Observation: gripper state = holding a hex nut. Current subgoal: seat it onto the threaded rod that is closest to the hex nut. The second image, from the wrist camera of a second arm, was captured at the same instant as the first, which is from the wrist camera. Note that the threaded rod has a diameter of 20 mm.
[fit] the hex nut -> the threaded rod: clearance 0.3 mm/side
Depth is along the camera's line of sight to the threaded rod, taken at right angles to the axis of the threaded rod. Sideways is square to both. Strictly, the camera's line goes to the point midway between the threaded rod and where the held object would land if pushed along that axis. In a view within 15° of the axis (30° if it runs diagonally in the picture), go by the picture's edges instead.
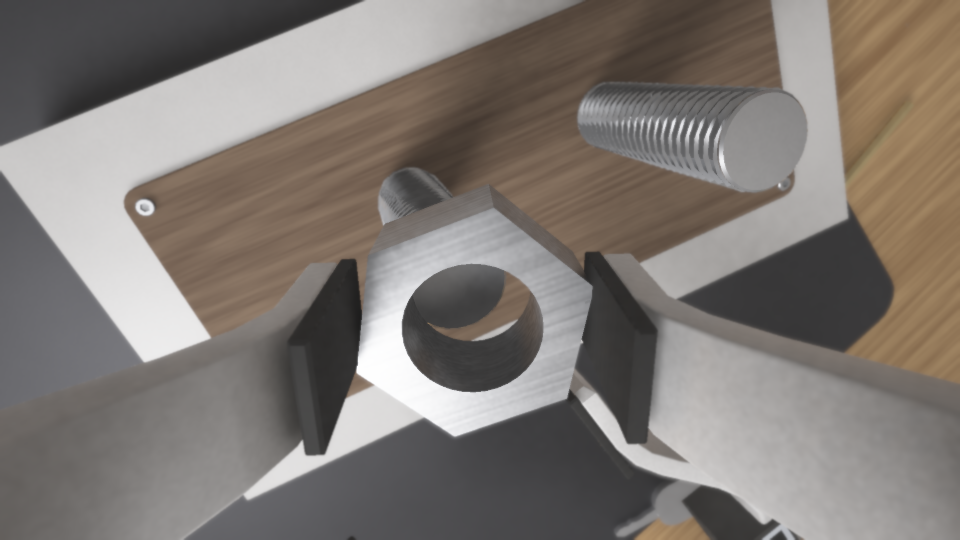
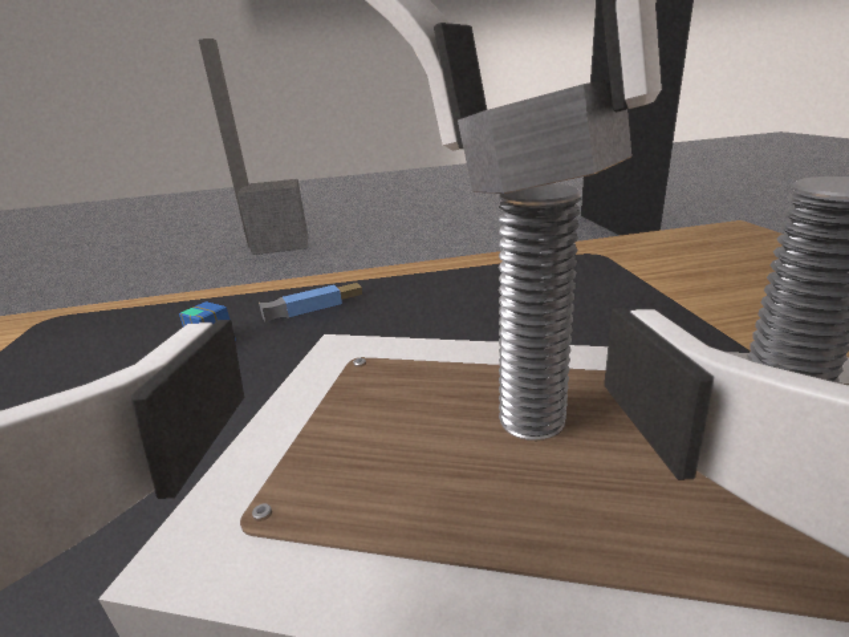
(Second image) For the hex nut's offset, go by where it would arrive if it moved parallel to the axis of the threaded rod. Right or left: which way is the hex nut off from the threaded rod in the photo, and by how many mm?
Right, 2.0 mm
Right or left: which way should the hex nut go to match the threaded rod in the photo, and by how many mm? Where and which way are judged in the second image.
Left, 2.0 mm
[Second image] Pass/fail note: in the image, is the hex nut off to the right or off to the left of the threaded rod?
Off to the right
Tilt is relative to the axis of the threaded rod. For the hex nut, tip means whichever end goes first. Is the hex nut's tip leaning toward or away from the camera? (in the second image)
It's leaning toward the camera.
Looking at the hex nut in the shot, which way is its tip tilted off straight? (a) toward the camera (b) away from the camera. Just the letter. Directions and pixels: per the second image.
a
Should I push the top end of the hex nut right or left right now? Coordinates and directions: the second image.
Right
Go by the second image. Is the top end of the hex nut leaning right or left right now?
Left
